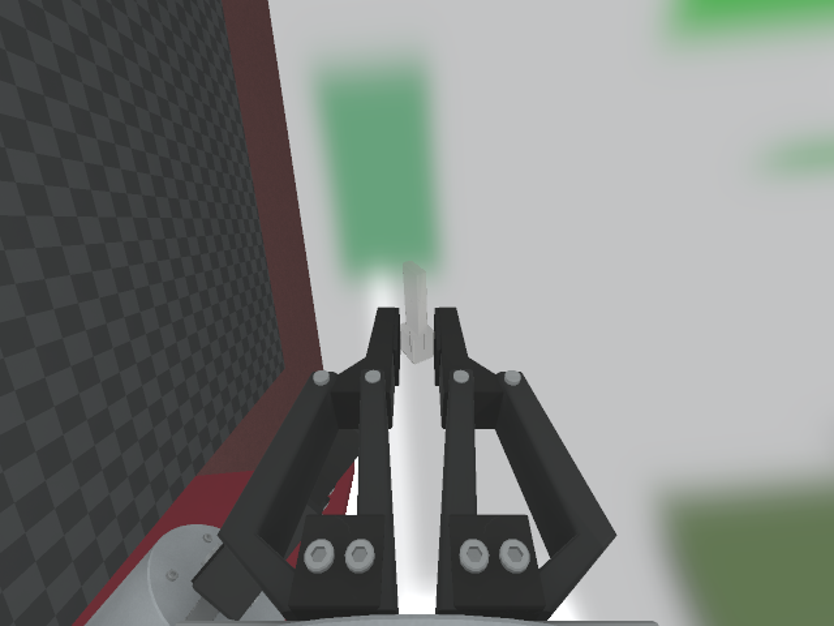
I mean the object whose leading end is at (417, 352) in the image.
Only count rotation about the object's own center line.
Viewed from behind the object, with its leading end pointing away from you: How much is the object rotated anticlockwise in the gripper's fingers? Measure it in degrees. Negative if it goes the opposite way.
30
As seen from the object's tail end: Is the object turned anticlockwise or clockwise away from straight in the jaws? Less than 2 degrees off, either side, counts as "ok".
anticlockwise
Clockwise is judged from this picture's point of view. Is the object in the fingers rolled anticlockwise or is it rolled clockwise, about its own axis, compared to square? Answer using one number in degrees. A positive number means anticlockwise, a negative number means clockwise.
30
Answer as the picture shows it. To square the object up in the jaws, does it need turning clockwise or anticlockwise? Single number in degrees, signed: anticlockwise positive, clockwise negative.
-30
